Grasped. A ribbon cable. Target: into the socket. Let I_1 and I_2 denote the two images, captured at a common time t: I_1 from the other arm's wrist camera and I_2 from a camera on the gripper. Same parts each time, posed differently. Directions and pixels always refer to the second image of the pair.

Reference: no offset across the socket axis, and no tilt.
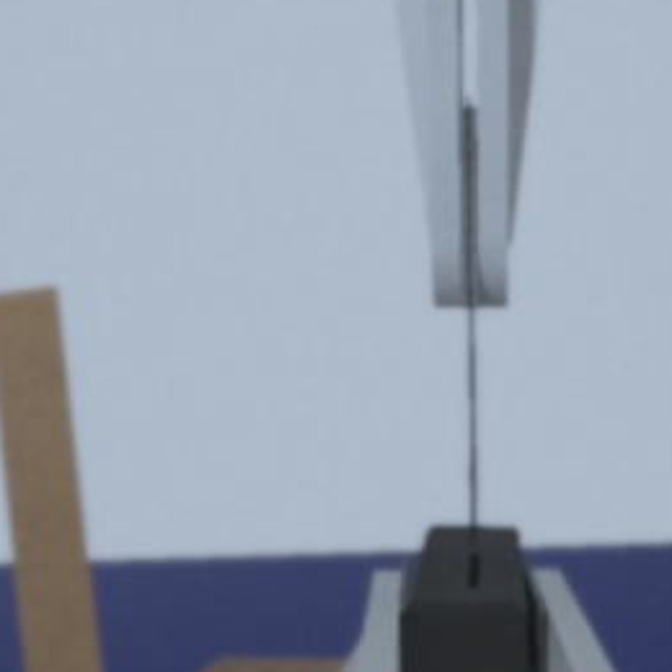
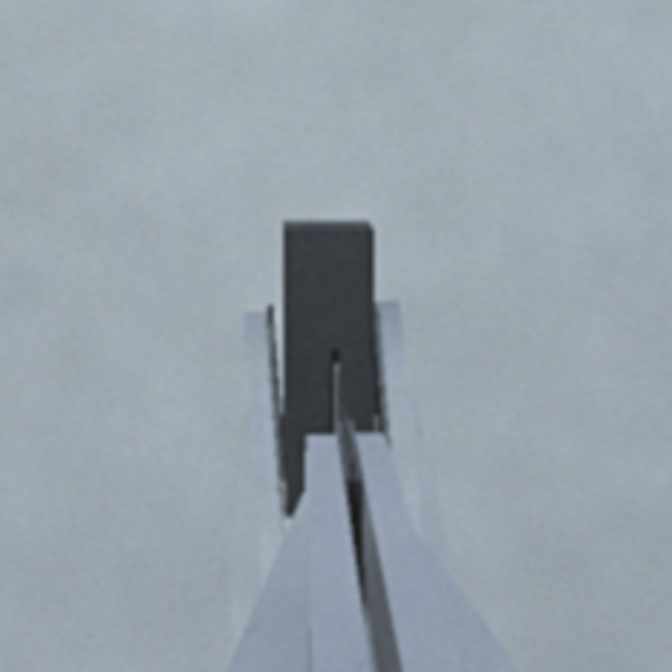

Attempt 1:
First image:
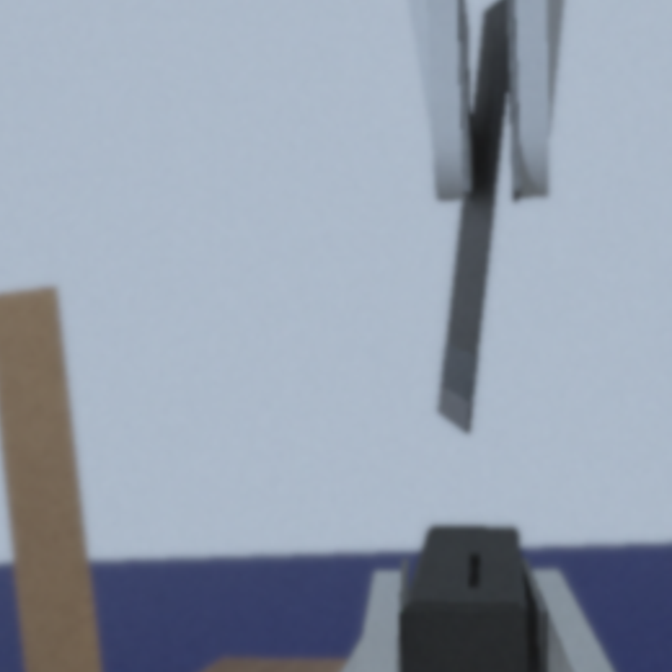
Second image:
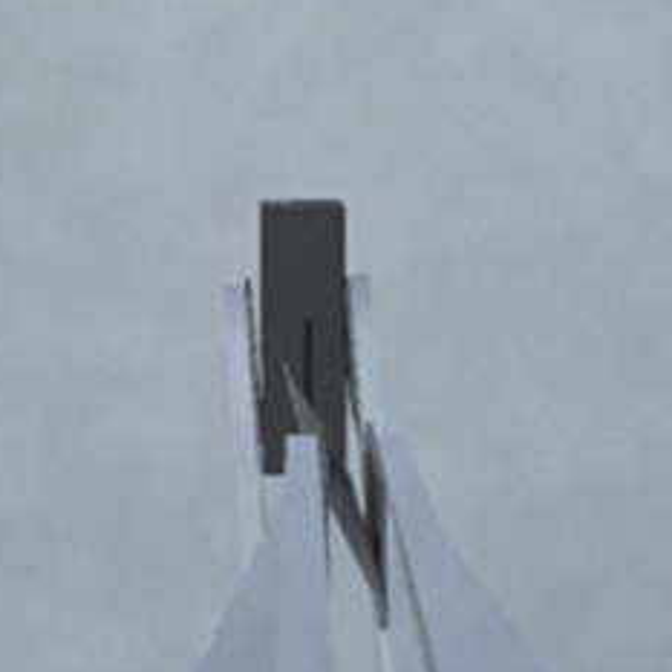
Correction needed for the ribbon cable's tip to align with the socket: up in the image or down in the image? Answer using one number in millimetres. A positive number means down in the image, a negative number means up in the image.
-1

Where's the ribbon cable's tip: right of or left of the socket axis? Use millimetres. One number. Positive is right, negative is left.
-3
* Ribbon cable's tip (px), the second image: (295, 413)
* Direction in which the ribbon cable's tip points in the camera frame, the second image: [-0.13, -0.01, 0.99]

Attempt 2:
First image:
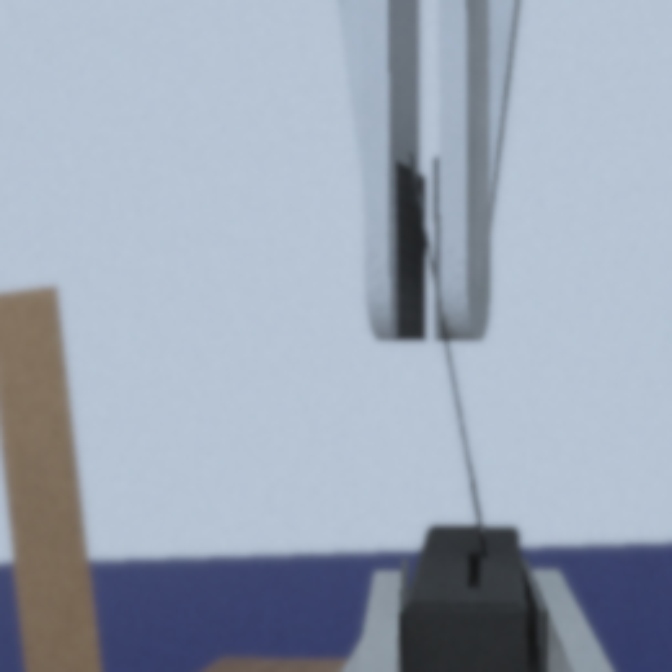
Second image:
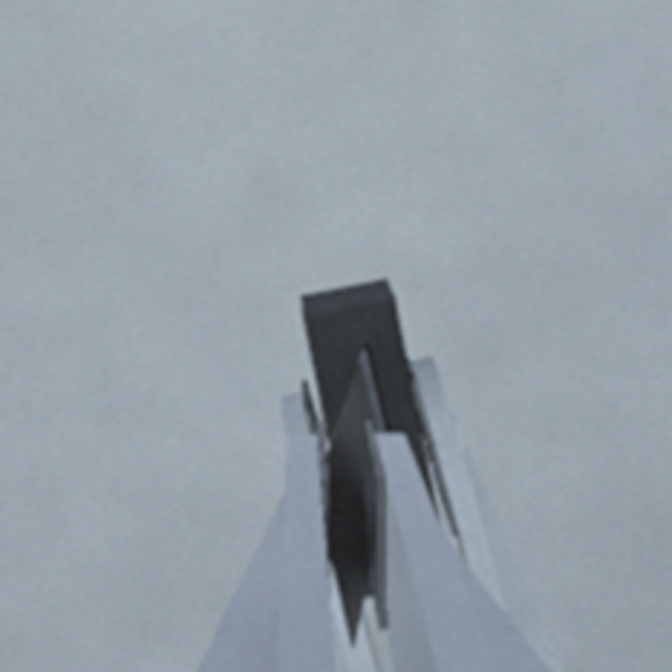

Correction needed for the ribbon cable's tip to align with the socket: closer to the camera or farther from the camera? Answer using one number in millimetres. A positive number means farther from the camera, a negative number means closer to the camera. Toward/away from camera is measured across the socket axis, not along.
+14
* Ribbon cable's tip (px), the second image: (380, 400)
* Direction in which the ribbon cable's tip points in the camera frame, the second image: [0.17, -0.08, 0.98]

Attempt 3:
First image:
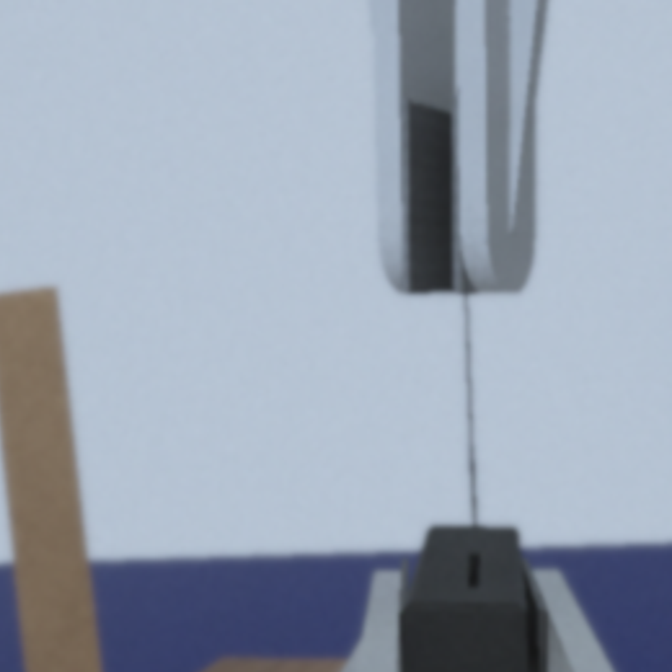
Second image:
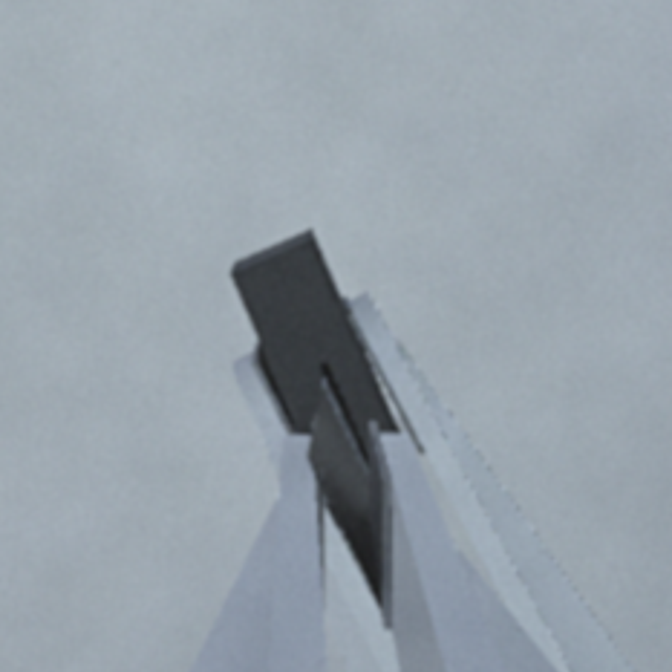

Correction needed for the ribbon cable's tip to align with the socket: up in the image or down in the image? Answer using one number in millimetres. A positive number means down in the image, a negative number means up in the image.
0

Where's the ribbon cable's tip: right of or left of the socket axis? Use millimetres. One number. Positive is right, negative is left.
0
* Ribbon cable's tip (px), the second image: (349, 428)
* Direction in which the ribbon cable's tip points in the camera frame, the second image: [0.07, 0.07, 1.00]
